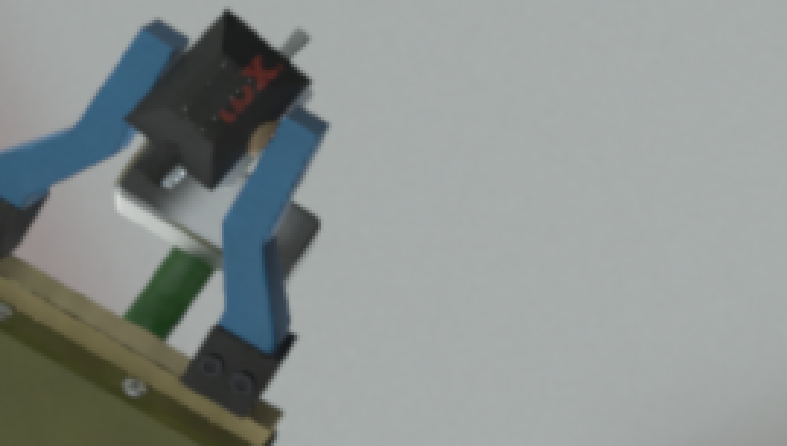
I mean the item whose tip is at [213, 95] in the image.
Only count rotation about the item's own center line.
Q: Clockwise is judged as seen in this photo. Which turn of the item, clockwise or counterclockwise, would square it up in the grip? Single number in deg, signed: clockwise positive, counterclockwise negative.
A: -9

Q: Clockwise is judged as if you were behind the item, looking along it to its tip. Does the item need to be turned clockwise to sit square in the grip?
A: Yes
